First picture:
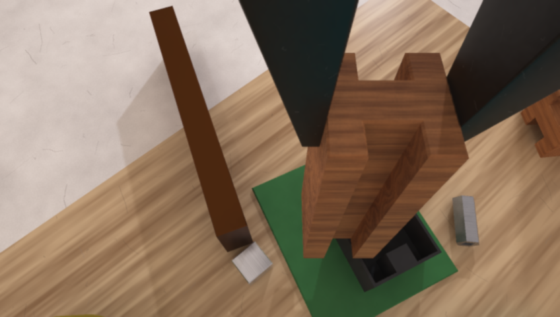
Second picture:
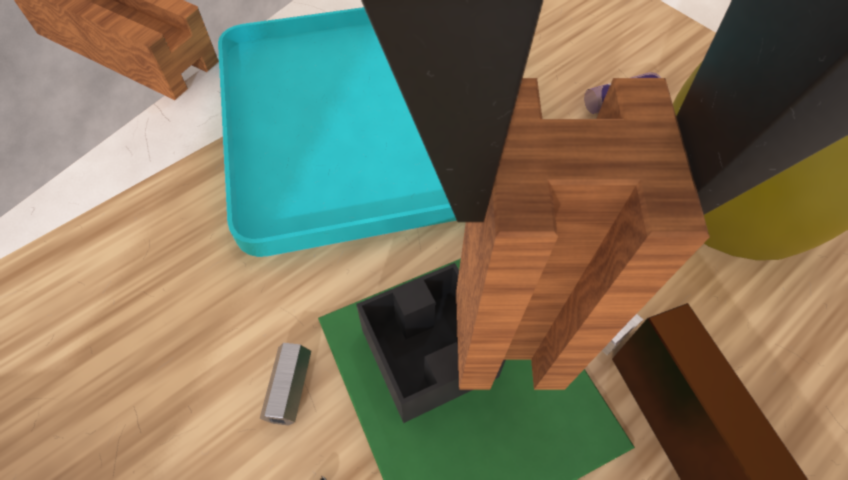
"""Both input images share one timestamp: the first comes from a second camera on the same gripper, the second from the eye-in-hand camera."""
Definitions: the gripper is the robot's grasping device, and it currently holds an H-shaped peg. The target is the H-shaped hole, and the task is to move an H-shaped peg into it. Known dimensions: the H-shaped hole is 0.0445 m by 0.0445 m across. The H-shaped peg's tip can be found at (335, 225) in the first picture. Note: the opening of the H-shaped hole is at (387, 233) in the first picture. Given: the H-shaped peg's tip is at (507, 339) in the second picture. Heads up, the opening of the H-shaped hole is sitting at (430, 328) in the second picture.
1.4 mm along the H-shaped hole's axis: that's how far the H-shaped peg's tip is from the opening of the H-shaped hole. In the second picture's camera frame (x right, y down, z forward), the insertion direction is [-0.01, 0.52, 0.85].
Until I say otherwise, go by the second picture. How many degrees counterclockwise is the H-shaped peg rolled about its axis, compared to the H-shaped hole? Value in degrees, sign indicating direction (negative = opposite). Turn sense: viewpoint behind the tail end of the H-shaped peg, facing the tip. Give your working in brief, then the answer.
Across its tip, its midline runs from (459, 339) to (556, 339)
Matched to the H-shaped hole, that would run from (465, 359) to (549, 319)
So it's rolled about 25° clockwise
Final answer: -25
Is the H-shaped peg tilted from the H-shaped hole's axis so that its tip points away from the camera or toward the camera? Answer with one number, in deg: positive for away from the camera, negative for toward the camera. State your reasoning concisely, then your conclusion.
Tip at (507, 339)
50 mm back along its center line: (527, 292)
If it were straight, that would be at (527, 284)
The difference has a component of 7.7 px toward the camera
At about 2.61 px/mm, that's 7.7 / 2.61 = 3.0 mm
Its tail end leans asin(3.0 / 50) = 3° that way, so its tip points away from the camera
Final answer: 3
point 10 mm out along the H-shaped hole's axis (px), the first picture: (391, 230)
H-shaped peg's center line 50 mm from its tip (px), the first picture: (348, 194)
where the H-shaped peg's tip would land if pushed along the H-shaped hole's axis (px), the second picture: (507, 340)
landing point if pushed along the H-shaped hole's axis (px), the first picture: (335, 225)
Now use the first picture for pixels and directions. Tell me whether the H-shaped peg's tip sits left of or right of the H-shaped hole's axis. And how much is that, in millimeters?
left, 32.4 mm
